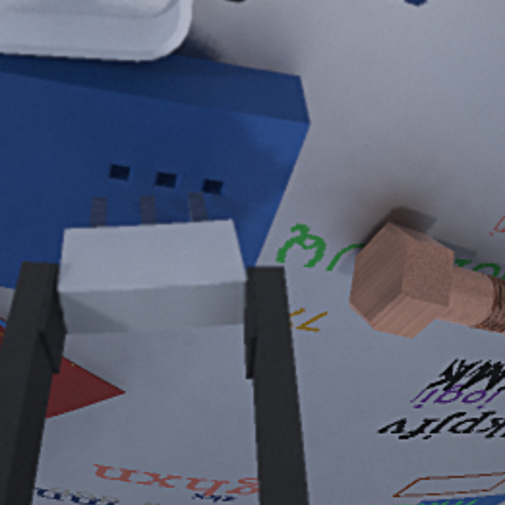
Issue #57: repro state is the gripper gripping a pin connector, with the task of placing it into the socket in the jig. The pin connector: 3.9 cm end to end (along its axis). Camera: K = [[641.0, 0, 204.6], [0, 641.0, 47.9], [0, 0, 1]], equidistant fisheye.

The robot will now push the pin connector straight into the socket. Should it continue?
Not yet. Swing the pin connector's back end 5 degrees left and 10 degrees away from the camera, pivoting on its leading end. Roll it 11 degrees clockwise, as seen from its back end. Move the pin connector 4.3 mm right and 2.4 mm toward the camera. Then push it straight in.
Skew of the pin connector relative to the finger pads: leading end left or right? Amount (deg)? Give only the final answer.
6 degrees left
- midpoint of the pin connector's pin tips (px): (147, 201)
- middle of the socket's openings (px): (166, 182)
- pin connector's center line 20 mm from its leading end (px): (150, 251)
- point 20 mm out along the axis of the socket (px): (162, 240)
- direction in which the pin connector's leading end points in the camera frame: [-0.11, -0.36, 0.93]
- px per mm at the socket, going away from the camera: 2.9
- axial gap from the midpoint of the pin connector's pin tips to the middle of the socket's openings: 5.0 mm
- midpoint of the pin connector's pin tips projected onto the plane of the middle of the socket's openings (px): (149, 187)
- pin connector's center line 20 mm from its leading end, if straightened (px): (141, 262)
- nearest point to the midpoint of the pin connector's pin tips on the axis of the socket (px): (165, 195)
